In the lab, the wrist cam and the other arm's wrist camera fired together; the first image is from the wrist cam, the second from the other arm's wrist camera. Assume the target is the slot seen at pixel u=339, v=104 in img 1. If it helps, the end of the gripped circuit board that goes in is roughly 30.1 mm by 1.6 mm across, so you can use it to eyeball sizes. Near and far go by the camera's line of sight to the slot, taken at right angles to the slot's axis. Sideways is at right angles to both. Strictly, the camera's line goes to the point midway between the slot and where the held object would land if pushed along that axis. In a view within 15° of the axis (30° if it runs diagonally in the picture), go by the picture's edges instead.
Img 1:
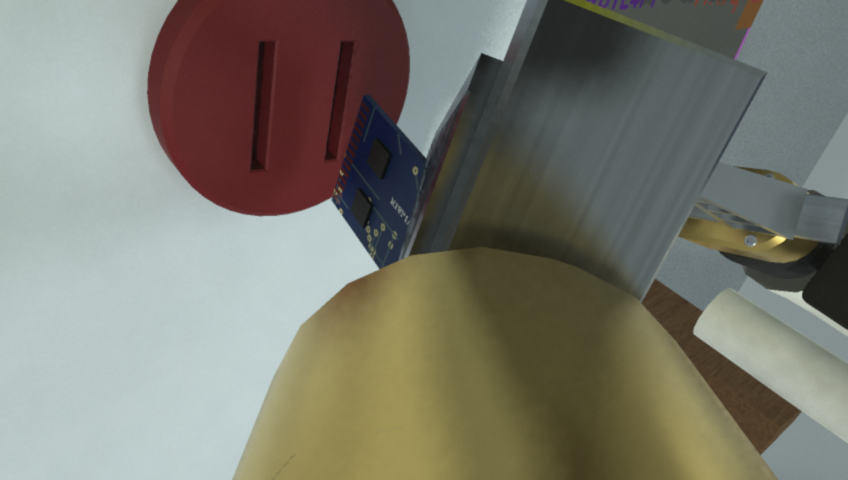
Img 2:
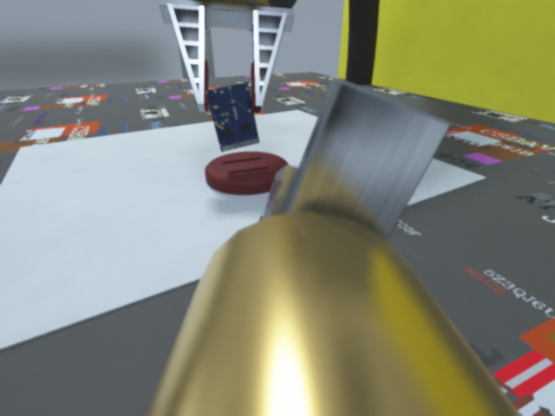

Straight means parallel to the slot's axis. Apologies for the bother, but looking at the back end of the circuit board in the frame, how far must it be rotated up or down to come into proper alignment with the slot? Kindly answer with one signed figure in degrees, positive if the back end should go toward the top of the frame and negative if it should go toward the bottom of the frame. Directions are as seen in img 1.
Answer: +8.8°
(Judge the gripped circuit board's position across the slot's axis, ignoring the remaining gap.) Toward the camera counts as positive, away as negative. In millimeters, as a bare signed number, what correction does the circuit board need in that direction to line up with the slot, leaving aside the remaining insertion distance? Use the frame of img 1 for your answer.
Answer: -3.0
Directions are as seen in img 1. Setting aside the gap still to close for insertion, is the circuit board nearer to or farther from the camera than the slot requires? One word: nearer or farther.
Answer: nearer
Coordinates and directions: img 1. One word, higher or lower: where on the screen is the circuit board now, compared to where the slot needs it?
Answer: lower
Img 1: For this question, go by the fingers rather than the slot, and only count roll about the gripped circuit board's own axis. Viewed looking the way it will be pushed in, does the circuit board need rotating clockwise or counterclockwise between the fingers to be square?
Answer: clockwise
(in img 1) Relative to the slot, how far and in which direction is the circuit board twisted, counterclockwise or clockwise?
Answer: It's twisted 2.9° clockwise.
